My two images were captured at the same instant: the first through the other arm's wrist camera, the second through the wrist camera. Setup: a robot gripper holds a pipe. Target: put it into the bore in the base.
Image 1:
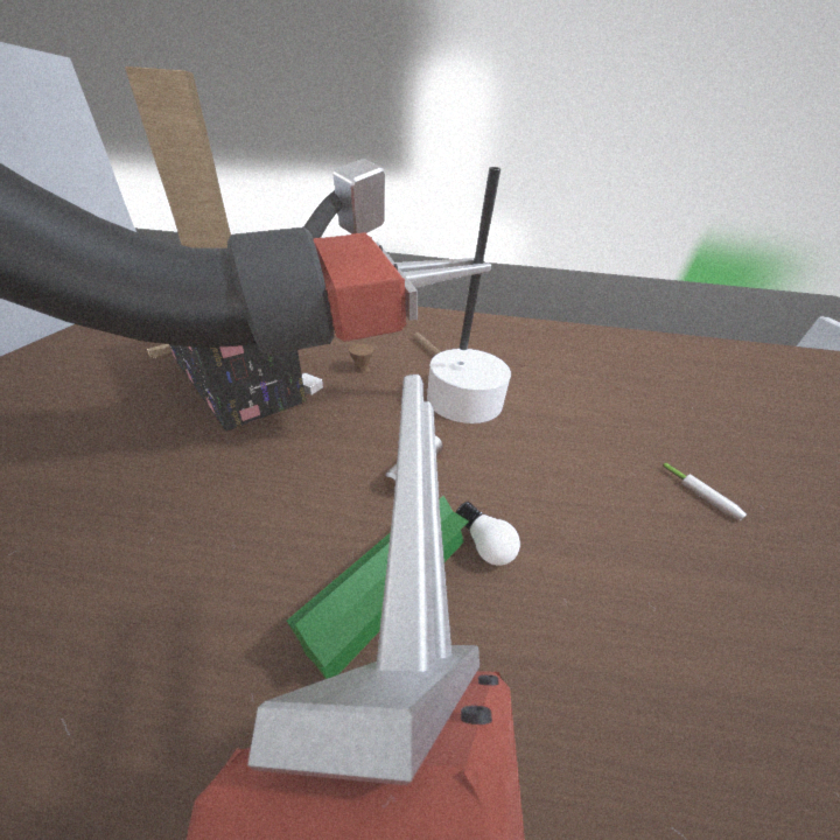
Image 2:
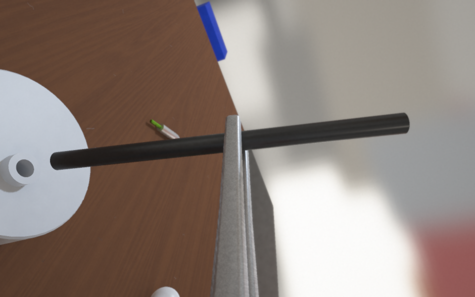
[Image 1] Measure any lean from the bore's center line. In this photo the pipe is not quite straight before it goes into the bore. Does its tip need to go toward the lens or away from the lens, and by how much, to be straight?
Toward the lens, 10°

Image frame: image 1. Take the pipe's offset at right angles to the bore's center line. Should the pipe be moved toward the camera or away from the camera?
away from the camera

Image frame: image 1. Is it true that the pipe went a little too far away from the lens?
No

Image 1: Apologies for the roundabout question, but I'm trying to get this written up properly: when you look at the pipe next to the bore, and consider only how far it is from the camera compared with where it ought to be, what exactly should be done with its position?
Move it farther from the camera
